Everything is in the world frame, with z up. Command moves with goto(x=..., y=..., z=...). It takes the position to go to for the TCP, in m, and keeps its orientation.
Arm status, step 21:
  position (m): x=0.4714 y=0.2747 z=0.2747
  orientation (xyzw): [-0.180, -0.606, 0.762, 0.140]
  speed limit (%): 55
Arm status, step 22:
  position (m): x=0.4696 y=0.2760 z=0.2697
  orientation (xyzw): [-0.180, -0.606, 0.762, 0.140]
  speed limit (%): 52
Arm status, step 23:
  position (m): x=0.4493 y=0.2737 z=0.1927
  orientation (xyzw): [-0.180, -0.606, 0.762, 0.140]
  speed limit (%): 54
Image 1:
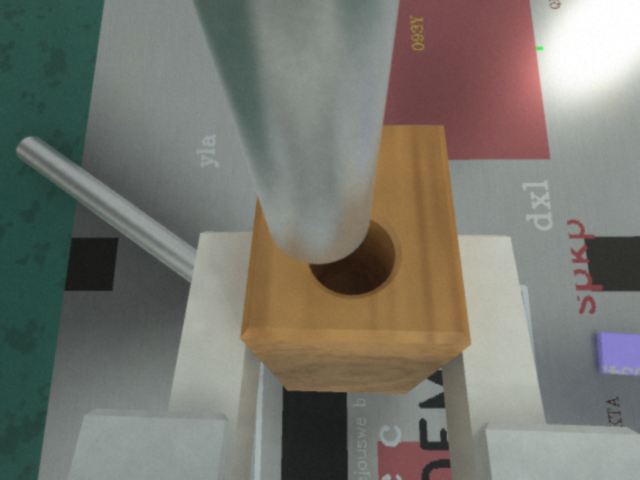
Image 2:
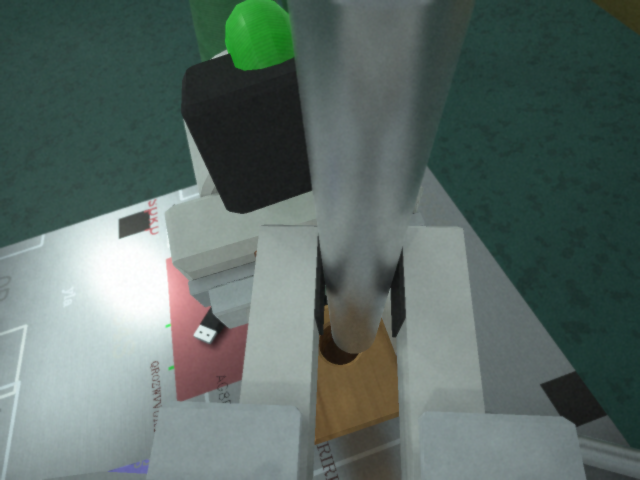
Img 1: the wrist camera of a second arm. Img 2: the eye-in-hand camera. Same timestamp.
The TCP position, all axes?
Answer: x=0.4493 y=0.2737 z=0.1927
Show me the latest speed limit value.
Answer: 54%
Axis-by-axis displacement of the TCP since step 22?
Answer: x=-0.0203 y=-0.0023 z=-0.0770
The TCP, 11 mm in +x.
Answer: goto(x=0.4603, y=0.2737, z=0.1927)
